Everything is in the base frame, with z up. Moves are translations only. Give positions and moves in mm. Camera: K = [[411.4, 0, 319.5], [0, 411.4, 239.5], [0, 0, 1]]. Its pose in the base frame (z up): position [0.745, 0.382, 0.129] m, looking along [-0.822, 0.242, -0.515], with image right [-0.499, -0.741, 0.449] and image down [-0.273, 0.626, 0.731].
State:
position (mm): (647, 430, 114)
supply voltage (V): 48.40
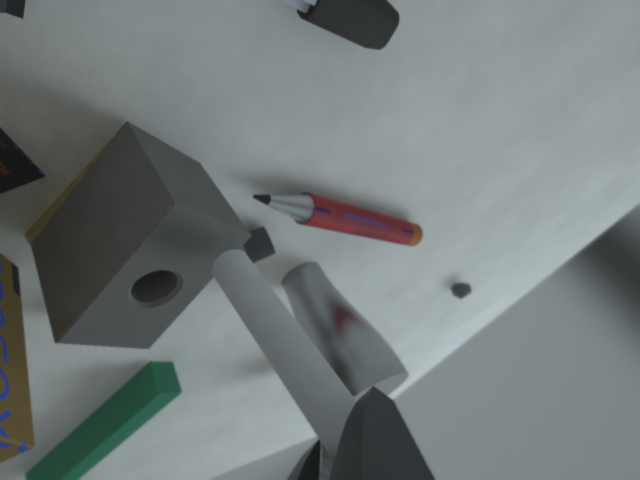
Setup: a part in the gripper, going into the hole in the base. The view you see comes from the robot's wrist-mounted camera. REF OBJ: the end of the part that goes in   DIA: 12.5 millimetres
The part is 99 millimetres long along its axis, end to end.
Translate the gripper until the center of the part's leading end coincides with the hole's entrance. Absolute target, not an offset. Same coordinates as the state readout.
(658, 452, 111)
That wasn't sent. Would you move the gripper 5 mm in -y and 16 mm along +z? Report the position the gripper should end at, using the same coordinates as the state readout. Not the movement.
(647, 425, 130)
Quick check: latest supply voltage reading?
48.40 V
